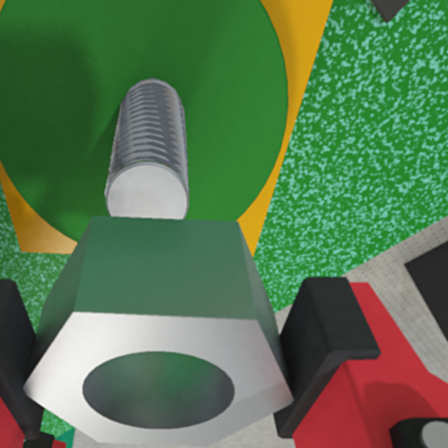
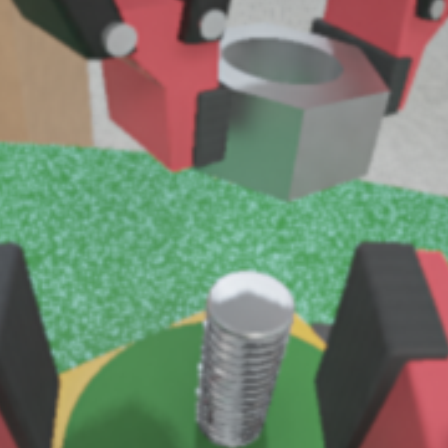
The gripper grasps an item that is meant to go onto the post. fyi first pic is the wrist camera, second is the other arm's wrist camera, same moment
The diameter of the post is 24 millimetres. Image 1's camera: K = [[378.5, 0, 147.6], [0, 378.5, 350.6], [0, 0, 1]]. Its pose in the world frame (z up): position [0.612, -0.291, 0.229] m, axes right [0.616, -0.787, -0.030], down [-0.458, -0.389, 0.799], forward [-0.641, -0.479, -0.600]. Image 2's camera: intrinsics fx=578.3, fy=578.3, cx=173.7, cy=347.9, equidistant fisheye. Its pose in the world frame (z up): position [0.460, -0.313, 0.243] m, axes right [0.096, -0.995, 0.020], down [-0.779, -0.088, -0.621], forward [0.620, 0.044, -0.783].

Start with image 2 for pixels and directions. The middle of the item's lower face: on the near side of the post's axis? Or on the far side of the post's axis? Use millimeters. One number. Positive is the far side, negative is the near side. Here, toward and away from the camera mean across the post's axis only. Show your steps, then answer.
Image 2: leading end at [270, 143], post at [251, 301]
Image 1: leading end at [159, 304], post at [147, 204]
Let g be the gap along the axis, d the offset away from image 2's camera, and s the offset to the right in image 2
s ≈ -1.4 mm
In image 2 it looks 35.1 mm out along the axis: 0.69 g + 0.72 d = 35.1
In image 1 it looks 17.9 mm out along the axis: 0.53 g - 0.64 d + 0.56 s = 17.9
Solving: g = 43.6 mm, d = 6.9 mm
Final answer: 6.9

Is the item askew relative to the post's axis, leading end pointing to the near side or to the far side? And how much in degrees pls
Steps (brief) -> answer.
If it were straight, the item would be seen about 60° from end-on
It's seen about 60° from end-on
Its tail end leans 60 - 60 = 0°
Final answer: 0 deg

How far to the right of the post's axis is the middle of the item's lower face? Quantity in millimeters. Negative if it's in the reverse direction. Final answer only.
-1.4
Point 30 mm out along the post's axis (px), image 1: [142, 279]
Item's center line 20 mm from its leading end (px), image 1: [157, 394]
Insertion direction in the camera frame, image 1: [0.03, -0.80, 0.60]
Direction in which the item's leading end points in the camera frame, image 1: [0.03, -0.80, 0.60]
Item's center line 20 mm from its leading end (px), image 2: [282, 60]
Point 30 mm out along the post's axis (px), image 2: [267, 210]
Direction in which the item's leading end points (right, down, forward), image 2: [-0.02, 0.62, 0.78]
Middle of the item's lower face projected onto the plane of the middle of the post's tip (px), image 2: [249, 282]
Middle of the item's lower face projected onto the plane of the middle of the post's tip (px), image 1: [161, 184]

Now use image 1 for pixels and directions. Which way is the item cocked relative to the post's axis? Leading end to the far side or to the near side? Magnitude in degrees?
0 deg
